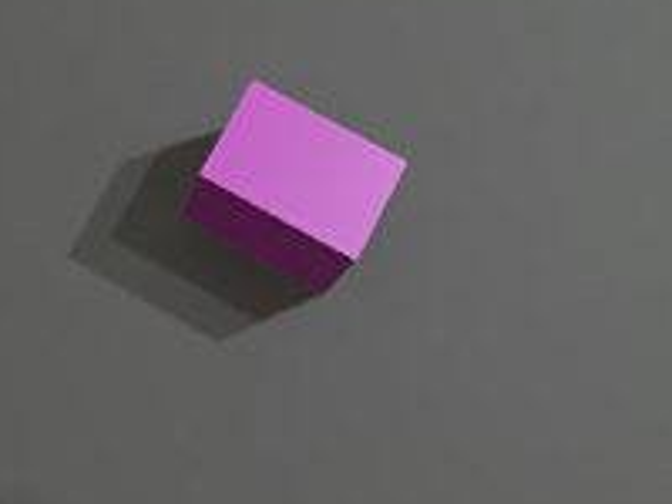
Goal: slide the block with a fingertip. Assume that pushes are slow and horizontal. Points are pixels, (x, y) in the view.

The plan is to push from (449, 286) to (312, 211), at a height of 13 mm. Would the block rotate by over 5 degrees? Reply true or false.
false
